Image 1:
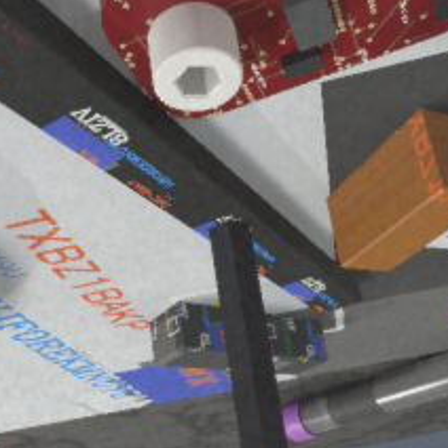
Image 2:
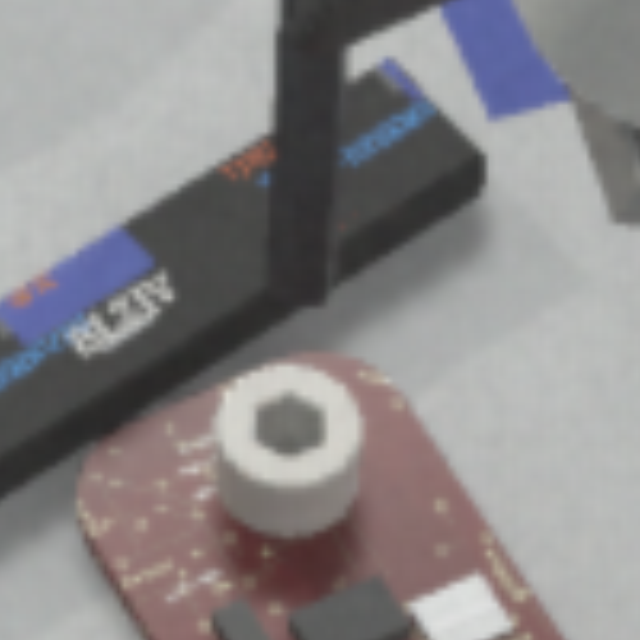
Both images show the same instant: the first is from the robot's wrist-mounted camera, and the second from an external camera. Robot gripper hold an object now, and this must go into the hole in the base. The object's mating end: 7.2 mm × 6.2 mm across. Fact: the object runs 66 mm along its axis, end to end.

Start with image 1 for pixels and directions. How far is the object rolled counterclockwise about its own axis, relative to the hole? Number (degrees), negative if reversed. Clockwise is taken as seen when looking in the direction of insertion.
-16
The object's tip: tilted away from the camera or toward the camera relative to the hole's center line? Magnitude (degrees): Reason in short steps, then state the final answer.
If it were straight, the object would be seen about 62° from end-on
It's seen about 62° from end-on
Its tail end leans 62 - 62 = 0°
Answer: 0 degrees
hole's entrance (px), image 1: (199, 82)
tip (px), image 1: (229, 228)
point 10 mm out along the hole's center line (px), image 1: (206, 132)
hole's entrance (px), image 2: (288, 425)
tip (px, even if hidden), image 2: (300, 284)
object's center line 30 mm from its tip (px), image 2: (309, 112)
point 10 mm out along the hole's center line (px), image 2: (291, 372)
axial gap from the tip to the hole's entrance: 28.0 mm
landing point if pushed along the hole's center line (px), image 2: (291, 434)
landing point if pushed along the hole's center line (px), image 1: (205, 81)
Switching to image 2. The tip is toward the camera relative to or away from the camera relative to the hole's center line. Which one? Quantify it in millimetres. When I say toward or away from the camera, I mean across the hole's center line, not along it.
toward, 1.1 mm
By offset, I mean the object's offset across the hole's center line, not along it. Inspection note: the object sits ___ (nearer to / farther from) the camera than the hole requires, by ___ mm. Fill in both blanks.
Nearer to, 1.1 mm
